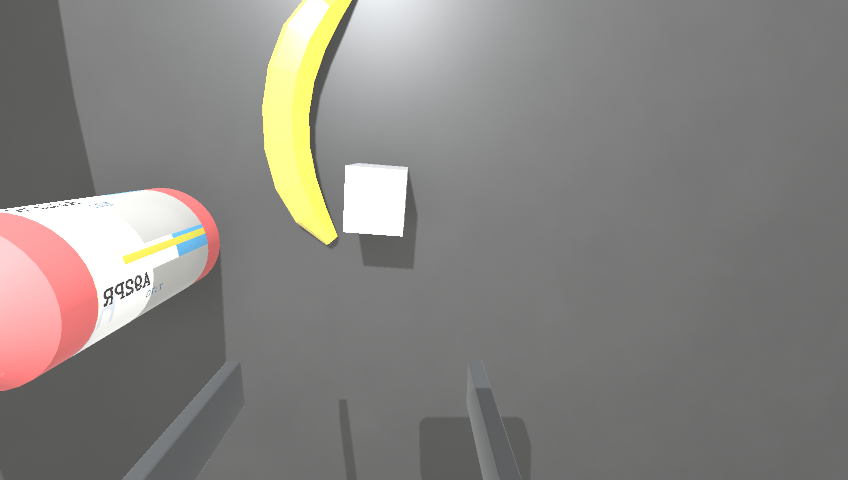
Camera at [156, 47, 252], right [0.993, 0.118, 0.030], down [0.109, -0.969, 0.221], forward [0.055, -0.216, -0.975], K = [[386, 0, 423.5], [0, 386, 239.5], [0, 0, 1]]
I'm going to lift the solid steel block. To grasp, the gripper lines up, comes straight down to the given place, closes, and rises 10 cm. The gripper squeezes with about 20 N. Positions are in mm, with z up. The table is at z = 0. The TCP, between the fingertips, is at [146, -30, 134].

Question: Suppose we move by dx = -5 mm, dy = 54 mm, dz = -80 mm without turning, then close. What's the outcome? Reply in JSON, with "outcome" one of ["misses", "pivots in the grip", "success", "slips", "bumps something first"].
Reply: {"outcome": "misses"}
